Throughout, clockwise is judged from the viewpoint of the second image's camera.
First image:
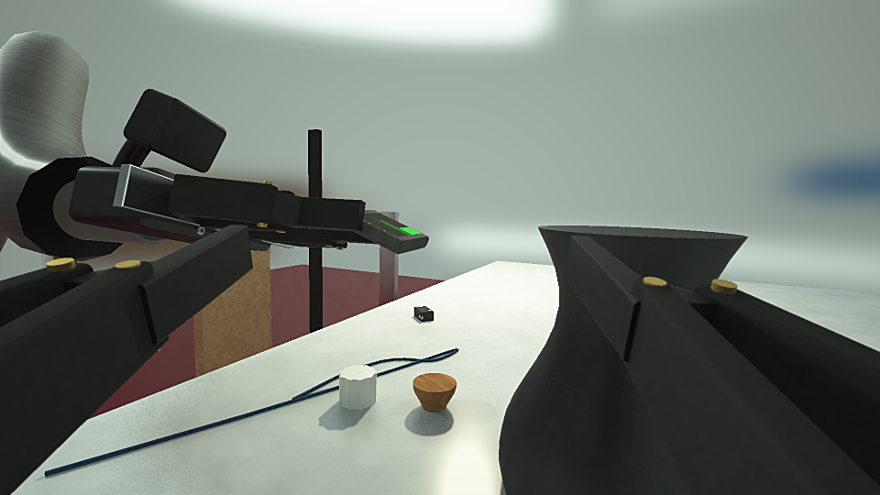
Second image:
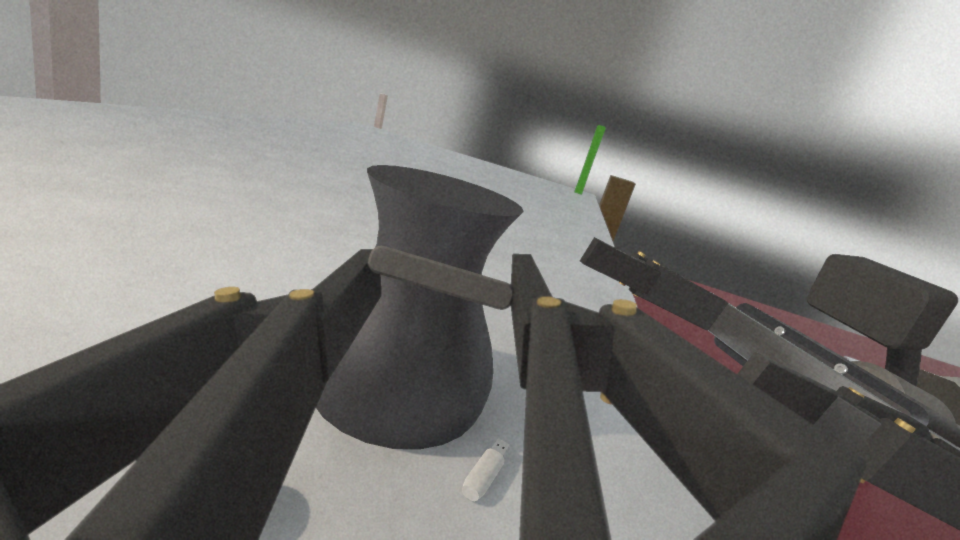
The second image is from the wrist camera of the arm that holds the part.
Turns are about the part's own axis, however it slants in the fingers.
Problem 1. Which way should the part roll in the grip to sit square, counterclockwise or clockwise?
Counterclockwise
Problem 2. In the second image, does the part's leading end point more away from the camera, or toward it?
Away
